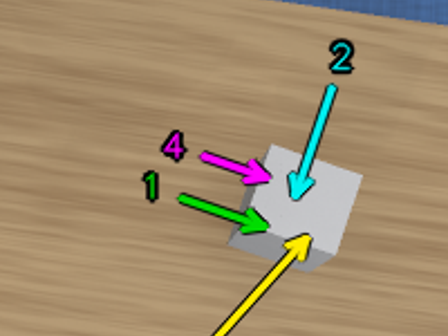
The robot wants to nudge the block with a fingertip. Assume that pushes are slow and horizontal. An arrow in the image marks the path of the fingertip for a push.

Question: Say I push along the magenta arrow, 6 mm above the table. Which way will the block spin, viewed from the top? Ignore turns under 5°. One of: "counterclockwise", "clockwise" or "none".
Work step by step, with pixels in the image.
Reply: The push goes from (203, 156) to (266, 177).
In the image, it goes mostly right.
The center of mass is at (290, 212). Projected to the push's height, it's at (283, 219).
The push's line passes above the center of mass.
Pushing right, above the center of mass, turns it clockwise.
Answer: clockwise
